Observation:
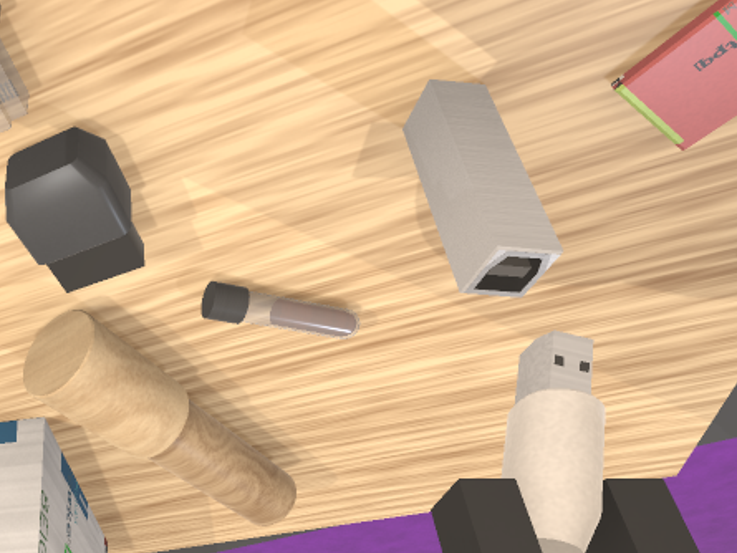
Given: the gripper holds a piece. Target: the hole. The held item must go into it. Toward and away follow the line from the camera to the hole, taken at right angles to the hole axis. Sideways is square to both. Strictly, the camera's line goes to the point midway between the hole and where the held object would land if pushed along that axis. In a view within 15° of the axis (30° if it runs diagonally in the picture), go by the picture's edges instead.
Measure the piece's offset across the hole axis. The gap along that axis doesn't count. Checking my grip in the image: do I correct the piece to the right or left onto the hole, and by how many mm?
Left, 2.3 mm

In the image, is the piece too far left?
No

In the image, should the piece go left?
Yes

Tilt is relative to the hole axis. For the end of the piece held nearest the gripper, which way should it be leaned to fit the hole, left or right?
right

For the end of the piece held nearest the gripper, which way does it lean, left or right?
left

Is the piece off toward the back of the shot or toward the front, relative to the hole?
Toward the back

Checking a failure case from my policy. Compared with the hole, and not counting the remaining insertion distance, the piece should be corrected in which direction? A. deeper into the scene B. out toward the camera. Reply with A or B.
B

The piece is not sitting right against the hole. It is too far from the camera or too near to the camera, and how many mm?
Too far from the camera, by 2.4 mm.

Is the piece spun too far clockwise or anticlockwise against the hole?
anticlockwise
